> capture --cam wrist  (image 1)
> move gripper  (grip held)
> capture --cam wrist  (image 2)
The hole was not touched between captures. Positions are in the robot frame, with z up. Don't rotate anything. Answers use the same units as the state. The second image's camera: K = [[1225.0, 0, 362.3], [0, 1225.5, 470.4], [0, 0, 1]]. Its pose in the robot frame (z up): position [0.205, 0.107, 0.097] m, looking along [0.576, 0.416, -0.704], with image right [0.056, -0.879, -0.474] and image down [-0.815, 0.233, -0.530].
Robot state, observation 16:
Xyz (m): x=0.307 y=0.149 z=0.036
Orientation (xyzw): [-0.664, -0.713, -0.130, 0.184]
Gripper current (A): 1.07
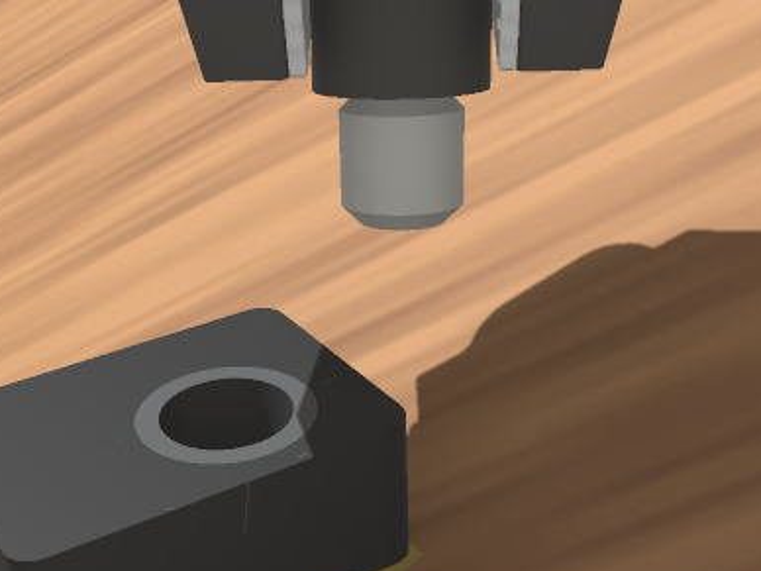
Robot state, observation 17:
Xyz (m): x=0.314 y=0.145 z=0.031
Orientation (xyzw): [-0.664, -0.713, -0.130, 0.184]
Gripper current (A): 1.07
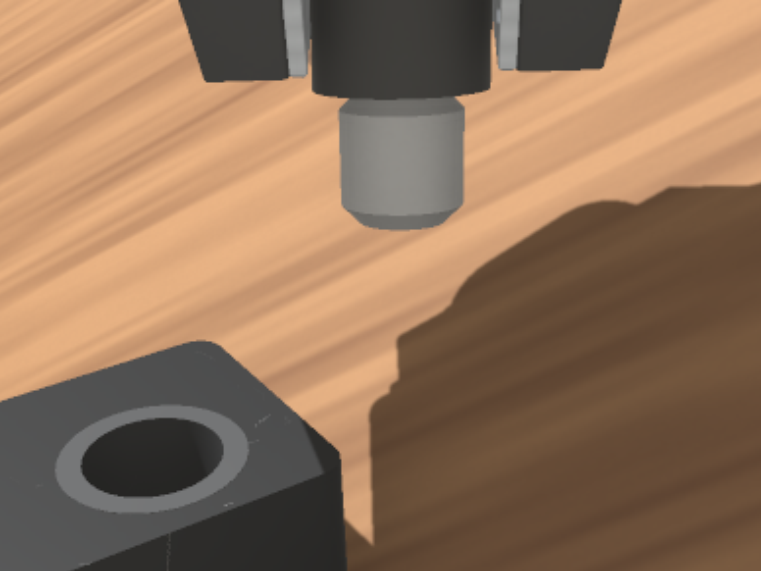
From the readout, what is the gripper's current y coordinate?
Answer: 0.145 m
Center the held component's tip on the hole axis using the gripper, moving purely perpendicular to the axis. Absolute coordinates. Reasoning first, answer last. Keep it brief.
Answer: Now at x=0.314 y=0.145 z=0.031
Move by x=-0.027 y=0.017 z=0.019
x: 0.314 - 0.027 = 0.287
y: 0.145 + 0.017 = 0.162
z: 0.031 + 0.019 = 0.050
Answer: x=0.287 y=0.162 z=0.050
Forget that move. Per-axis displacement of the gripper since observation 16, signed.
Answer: x=0.007 y=-0.004 z=-0.005
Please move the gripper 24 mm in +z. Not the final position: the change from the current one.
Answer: x=0.000 y=0.000 z=0.024
